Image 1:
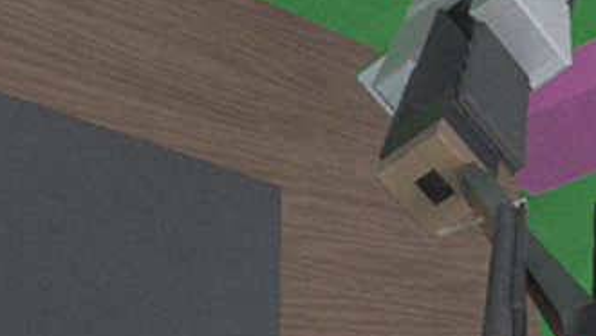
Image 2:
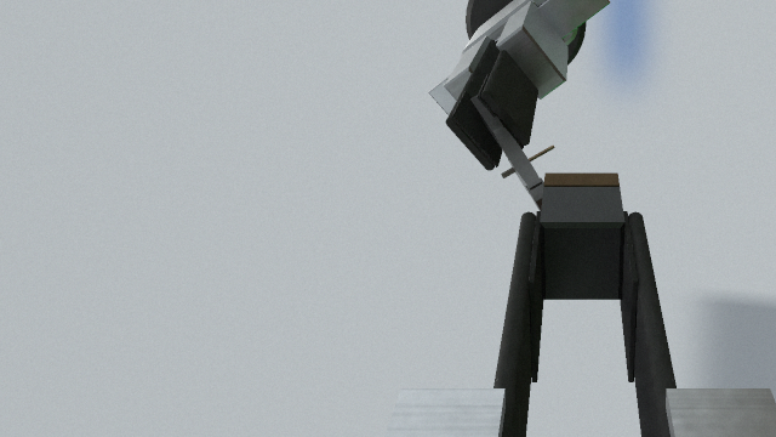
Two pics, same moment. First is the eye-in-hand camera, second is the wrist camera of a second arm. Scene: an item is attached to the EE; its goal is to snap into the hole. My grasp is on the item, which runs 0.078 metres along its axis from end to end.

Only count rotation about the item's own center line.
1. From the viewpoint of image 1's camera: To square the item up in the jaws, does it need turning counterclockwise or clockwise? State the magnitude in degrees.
15° clockwise
